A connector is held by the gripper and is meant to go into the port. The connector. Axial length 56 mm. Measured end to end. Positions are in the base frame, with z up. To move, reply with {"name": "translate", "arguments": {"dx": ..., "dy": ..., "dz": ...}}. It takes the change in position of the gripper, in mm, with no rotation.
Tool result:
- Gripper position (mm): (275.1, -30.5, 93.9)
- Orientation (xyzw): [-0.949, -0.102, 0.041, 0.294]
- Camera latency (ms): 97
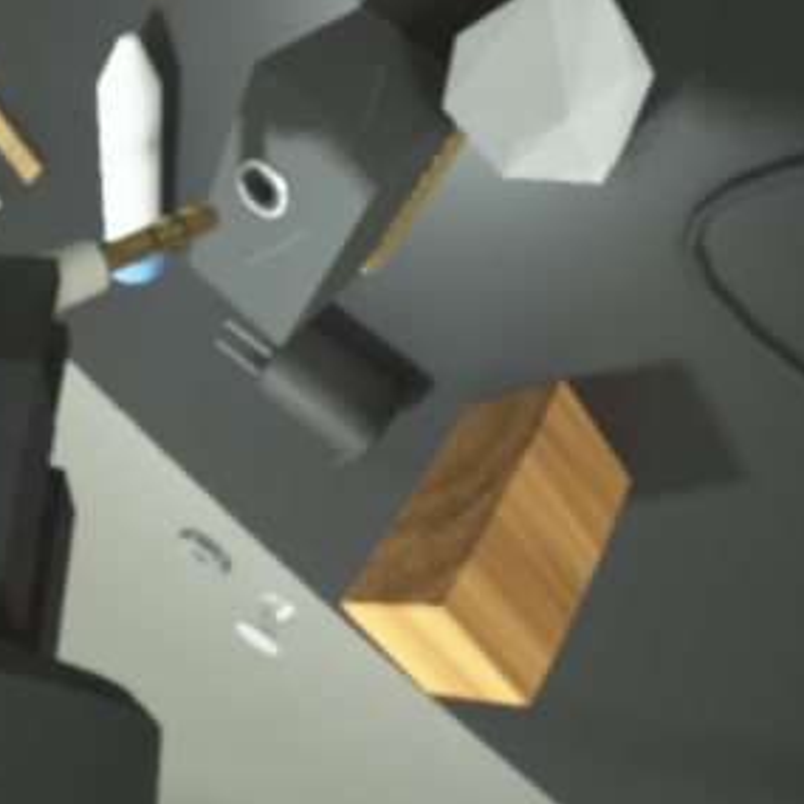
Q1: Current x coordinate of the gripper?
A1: 275.1
